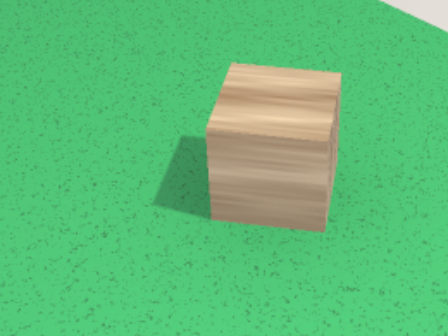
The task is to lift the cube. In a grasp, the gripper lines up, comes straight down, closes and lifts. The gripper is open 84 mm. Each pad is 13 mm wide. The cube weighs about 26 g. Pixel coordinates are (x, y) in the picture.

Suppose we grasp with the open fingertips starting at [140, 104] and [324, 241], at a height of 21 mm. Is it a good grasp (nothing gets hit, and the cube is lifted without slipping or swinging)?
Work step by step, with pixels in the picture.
Way in: clear.
The fingers overlap it by 14 mm from their tips.
They meet a corner or a slope.
That's too steep for friction to hold.
Answer: No.
